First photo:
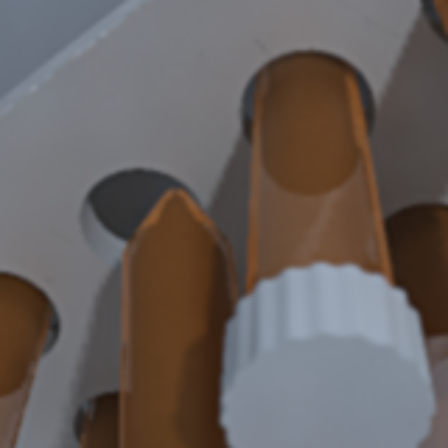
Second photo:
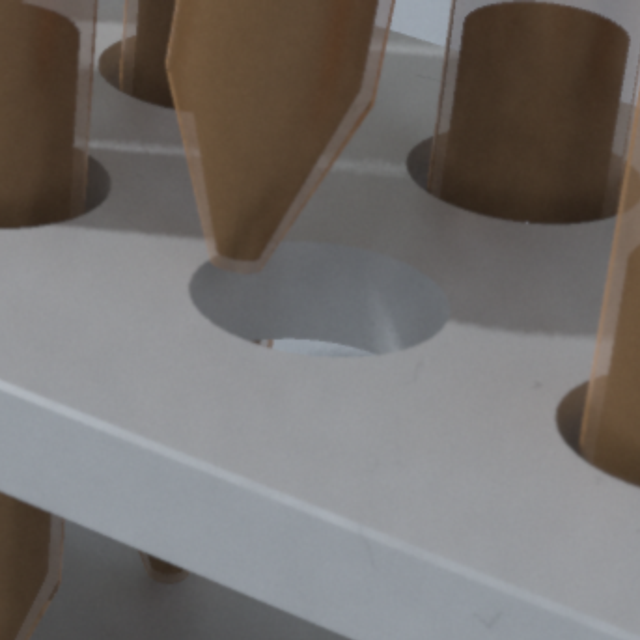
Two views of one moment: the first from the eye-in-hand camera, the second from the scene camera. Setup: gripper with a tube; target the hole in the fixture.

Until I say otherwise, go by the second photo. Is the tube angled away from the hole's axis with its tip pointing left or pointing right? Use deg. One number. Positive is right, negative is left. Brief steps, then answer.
Tip at (235, 265)
10 mm back along its center line: (262, 123)
If it were straight, that would be at (248, 128)
The difference has a component of 13.3 px right
At about 14.95 px/mm, that's 13.3 / 14.95 = 0.9 mm
Its rear end leans asin(0.9 / 10) = 5° that way, so its tip points left
So: -5
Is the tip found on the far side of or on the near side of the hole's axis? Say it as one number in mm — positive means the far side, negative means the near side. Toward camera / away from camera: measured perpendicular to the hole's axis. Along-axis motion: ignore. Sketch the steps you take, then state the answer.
The second photo: tip at (235, 265), hole at (319, 297)
The first photo: tip at (175, 198), hole at (142, 224)
Let g be the gap along the axis, d the offset away from the second photo's camera, and s the offset to the right in the second photo
s ≈ -5.9 mm
In the second photo it looks 1.6 mm out along the axis: 0.9 g + 0.43 d + 0.01 s = 1.6
In the first photo it looks 3.7 mm across the axis (right is positive): 0.99 d - 0.15 s = 3.7
Solving: g = 0.5 mm, d = 2.8 mm
So: 2.8
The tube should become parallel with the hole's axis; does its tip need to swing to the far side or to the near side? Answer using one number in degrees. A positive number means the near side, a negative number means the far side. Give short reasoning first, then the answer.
Tip at (235, 265)
10 mm back along its center line: (262, 123)
If it were straight, that would be at (248, 128)
The difference has a component of 8.4 px to the far side
At about 5.81 px/mm, that's 8.4 / 5.81 = 1.4 mm
Its rear end leans asin(1.4 / 10) = 8° that way, so its tip points to the near side
So: -8
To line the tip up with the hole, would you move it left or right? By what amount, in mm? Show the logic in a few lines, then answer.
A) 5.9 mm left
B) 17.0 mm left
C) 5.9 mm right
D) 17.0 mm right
Tip at (235, 265), hole at (319, 297)
Gap along the axis ≈ 0.4 mm
Pushed straight in, it lands at (235, 271)
Its miss has a component of 86.4 px left
Scale that way ≈ 14.68 px/mm
Offset = 86.4 / 14.68 = 5.9 mm
So: C
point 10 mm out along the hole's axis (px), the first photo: (134, 264)
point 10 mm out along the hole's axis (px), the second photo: (334, 159)
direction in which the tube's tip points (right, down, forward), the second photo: [-0.16, 0.89, 0.43]
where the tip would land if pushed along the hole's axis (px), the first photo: (176, 197)
